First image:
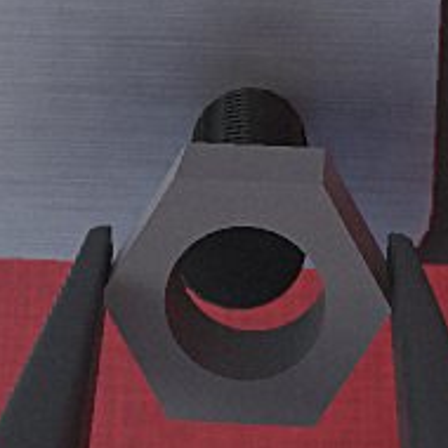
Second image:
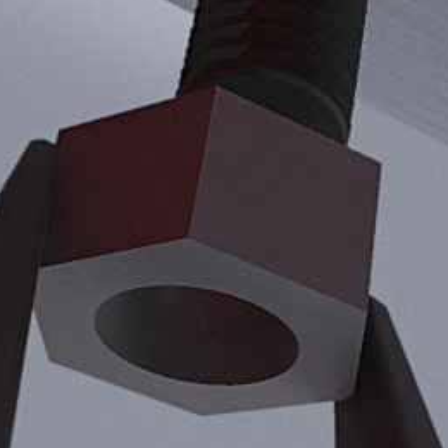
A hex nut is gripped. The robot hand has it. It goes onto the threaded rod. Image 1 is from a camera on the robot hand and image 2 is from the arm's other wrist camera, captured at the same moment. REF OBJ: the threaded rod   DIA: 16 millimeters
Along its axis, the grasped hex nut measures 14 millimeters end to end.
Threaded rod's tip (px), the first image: [238, 247]
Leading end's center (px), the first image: [252, 259]
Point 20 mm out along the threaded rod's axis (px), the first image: [230, 315]
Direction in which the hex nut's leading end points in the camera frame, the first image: [0.07, -0.15, 0.99]
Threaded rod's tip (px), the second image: [259, 132]
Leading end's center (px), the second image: [220, 196]
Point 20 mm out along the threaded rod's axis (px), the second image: [222, 331]
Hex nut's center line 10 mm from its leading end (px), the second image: [202, 299]
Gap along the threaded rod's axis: 7.0 mm
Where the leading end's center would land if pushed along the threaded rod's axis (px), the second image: [233, 131]
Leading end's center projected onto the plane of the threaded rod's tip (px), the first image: [254, 236]
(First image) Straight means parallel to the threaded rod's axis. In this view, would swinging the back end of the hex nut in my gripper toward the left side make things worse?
Yes
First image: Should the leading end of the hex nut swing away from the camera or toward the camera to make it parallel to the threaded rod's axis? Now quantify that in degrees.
Toward, 1 degree
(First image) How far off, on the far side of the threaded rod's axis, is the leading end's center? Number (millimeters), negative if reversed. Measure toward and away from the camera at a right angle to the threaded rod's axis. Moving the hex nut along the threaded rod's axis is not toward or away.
-1.4
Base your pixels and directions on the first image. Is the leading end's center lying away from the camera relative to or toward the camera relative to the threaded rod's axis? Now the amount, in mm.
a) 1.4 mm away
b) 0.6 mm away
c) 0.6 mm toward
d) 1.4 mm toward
d
